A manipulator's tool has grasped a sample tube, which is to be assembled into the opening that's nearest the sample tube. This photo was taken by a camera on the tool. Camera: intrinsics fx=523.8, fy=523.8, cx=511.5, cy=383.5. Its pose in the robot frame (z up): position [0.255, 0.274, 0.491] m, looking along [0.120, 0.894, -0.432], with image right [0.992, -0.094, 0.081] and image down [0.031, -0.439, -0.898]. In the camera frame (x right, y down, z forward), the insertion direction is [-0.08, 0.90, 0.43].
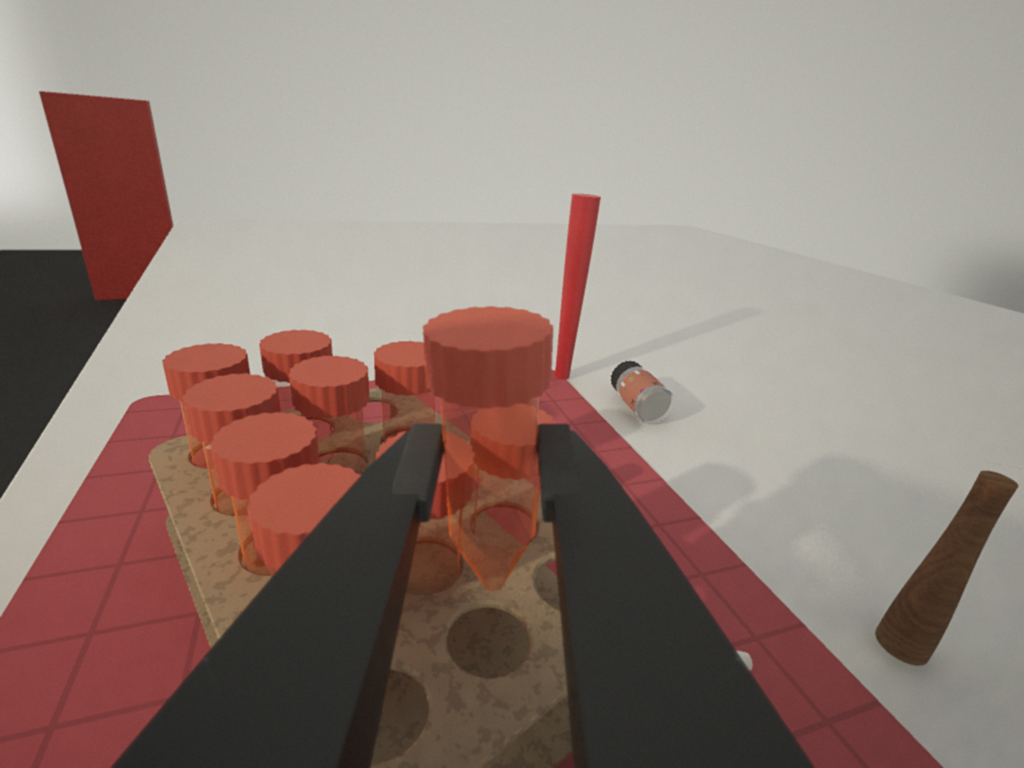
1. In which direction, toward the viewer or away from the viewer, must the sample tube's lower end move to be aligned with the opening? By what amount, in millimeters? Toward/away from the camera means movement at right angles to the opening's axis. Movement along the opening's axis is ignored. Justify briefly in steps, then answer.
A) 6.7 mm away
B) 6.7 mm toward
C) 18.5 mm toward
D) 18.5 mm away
Tip at [493, 583], opening at [488, 636]
Gap along the axis ≈ 15.8 mm
Pushed straight in, it lands at [490, 618]
Its miss has a component of 17.8 px away from the viewer
Scale that way ≈ 2.65 px/mm
Offset = 17.8 / 2.65 = 6.7 mm
Answer: B

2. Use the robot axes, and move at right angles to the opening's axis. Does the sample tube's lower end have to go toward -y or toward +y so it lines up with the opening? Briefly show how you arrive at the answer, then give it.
Move to the right ≈ 0.0 mm, along [0.99, -0.13, 0.00]
Move away from the viewer ≈ -6.7 mm, along [0.13, 0.99, 0.00]
y: 0.0 × -0.13 + -6.7 × 0.99 = -6.6 mm
Answer: -y

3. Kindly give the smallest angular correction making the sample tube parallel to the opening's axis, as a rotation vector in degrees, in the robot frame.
[0, 5, 0]

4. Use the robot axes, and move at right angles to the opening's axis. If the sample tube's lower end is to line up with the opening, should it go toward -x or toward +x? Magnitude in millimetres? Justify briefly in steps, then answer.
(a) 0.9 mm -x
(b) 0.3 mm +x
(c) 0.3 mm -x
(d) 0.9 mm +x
Move to the right ≈ 0.0 mm, along [0.99, -0.13, 0.00]
Move away from the viewer ≈ -6.7 mm, along [0.13, 0.99, 0.00]
x: 0.0 × 0.99 + -6.7 × 0.13 = -0.9 mm
Answer: a

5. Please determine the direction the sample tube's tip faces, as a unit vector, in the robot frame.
[0.08, 0.00, -1.00]

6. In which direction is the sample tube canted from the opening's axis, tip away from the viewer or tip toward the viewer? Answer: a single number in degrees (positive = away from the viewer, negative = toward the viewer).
1

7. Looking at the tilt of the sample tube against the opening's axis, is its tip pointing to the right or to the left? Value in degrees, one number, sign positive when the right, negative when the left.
5
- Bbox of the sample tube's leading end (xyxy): [483, 575, 503, 591]
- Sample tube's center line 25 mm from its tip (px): [492, 521]
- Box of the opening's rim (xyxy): [446, 602, 530, 675]
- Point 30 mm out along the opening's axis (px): [495, 565]
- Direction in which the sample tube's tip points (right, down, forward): [0.00, 0.90, 0.44]
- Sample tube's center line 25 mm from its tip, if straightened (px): [499, 520]
